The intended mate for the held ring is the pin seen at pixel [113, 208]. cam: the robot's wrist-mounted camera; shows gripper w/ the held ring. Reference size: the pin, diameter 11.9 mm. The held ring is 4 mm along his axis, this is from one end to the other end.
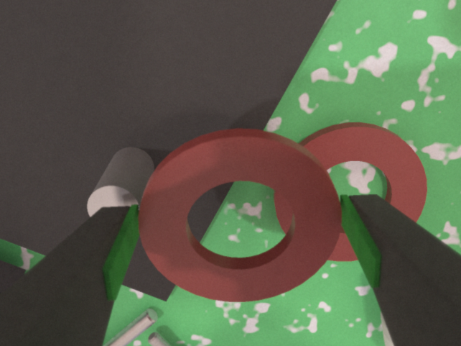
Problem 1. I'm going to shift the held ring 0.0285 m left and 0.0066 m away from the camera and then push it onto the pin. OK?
No. Tilt the held ring's tail end 5° toward the camera, pivoting on its leading end. Then make that move, and push it straight on.

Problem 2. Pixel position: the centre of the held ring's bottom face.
(240, 216)

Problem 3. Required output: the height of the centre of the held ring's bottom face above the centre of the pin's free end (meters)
0.0040 m

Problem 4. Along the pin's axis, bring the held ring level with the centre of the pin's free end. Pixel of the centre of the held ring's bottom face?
(239, 207)
